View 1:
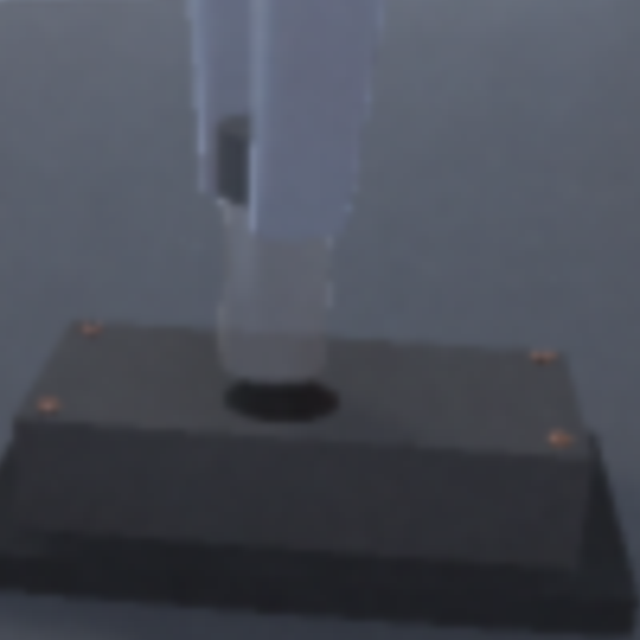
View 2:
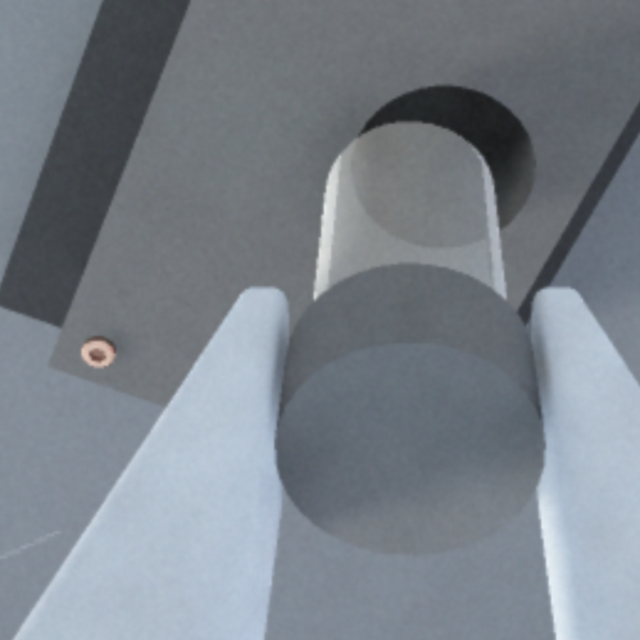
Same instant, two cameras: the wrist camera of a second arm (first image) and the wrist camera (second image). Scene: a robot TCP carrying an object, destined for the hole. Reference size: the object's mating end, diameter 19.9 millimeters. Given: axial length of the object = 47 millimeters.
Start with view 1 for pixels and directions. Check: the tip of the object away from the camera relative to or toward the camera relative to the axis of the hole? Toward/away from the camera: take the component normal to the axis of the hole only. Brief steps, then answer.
View 1: tip at [272, 367], hole at [281, 399]
View 2: tip at [410, 193], hole at [443, 169]
Let g be the gap along the axis, d the offset away from view 1's camera, and s the offset to the right in view 1
s ≈ -1.9 mm
In view 1 it looks 6.0 mm out along the axis: 0.92 g + 0.39 d = 6.0
In view 2 it looks -4.1 mm across the axis (right is positive): -0.92 d + 0.4 s = -4.1
Solving: g = 5.0 mm, d = 3.6 mm
=> away
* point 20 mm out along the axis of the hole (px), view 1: [285, 300]
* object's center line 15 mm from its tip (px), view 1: [275, 293]
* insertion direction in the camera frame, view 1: [-0.02, 0.91, 0.41]
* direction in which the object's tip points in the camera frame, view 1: [-0.02, 0.91, 0.41]
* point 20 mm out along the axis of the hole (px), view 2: [447, 256]
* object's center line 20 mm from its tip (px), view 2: [410, 285]
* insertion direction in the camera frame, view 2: [0.00, -0.48, 0.88]
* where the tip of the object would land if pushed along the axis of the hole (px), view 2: [410, 173]
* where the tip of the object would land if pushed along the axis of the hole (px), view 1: [271, 391]
